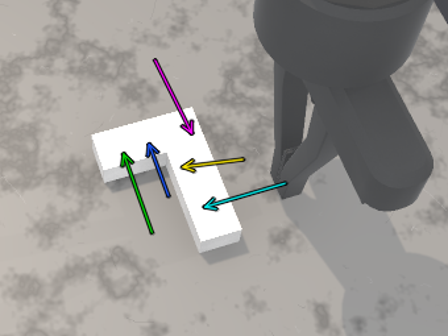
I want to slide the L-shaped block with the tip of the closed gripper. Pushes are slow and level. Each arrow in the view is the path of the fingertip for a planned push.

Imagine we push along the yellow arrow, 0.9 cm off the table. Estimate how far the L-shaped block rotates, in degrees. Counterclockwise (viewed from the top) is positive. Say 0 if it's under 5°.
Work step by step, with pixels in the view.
The push goes from [243, 159] to [182, 167].
In the view, it goes mostly left.
The center of mass is at [174, 169].
The push's line passes through the center of mass.
Pushing left, through the center of mass, slides it with almost no turn.
Answer: 0
